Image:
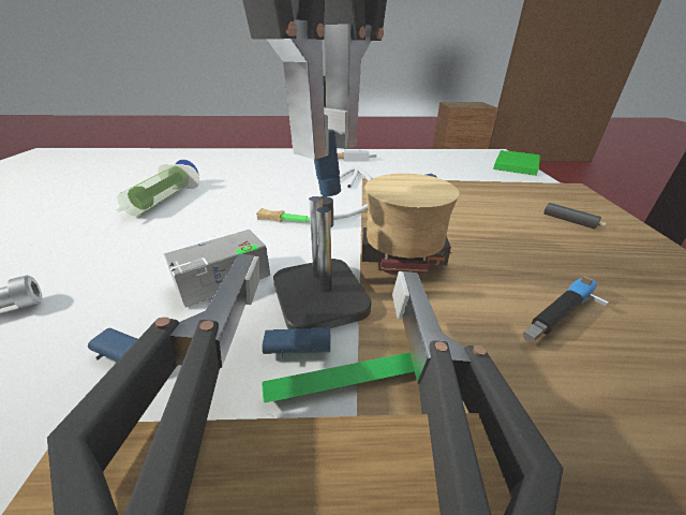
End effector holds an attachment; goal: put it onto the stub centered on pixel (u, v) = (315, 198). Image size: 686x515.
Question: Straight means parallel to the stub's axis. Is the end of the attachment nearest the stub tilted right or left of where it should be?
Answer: right
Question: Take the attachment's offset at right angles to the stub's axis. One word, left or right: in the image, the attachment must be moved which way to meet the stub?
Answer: left
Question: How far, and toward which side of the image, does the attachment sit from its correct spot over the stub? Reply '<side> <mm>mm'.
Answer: right 8.9mm
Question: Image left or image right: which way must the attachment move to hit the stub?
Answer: Image left
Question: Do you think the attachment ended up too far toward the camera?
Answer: No
